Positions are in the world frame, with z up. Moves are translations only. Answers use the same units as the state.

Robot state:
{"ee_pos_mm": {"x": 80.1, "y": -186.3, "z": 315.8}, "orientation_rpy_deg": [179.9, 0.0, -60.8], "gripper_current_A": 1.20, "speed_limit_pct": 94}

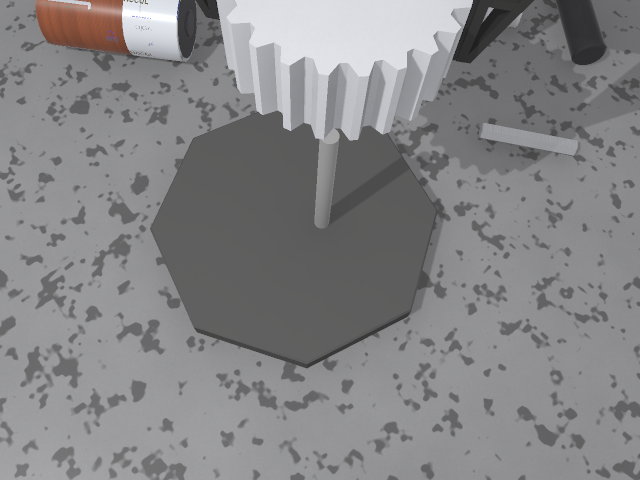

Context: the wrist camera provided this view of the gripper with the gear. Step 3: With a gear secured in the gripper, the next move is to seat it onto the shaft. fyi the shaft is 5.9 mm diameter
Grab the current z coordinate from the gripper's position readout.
315.8
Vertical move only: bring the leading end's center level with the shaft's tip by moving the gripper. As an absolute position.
{"x": 80.1, "y": -186.3, "z": 276.2}
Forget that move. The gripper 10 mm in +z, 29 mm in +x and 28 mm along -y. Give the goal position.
{"x": 109.1, "y": -214.3, "z": 325.8}
